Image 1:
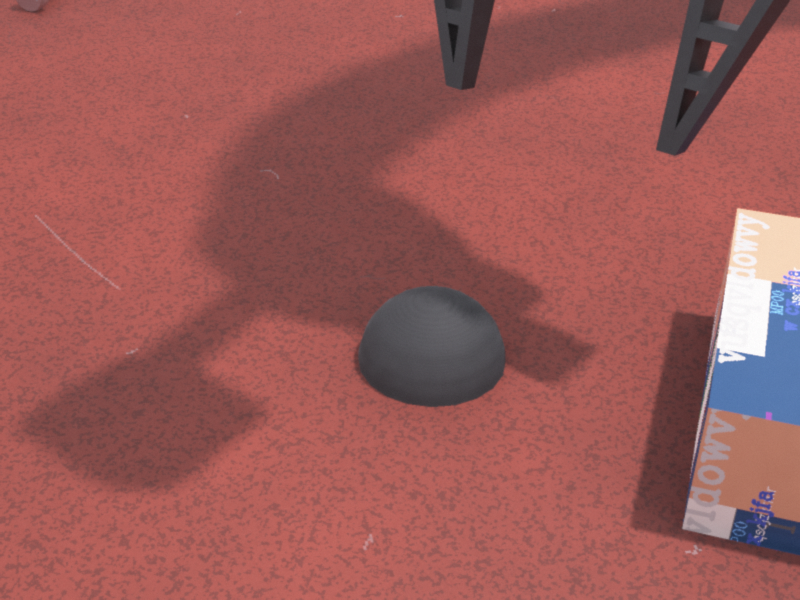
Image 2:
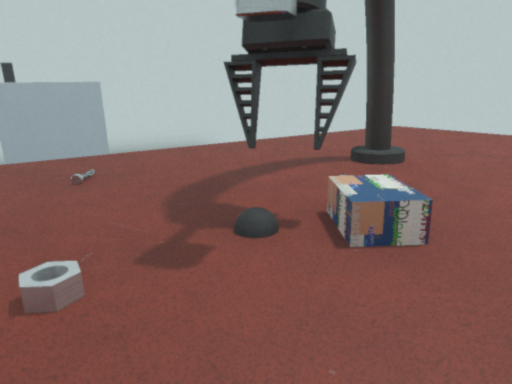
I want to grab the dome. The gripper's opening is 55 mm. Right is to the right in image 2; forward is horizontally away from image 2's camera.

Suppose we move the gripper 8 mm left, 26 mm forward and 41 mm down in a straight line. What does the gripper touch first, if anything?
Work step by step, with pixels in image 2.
Path of the gripper's tip: (283, 148) to (273, 186)
Height above the table: 70 mm to 29 mm
Nothing is in the way.
Answer: Nothing
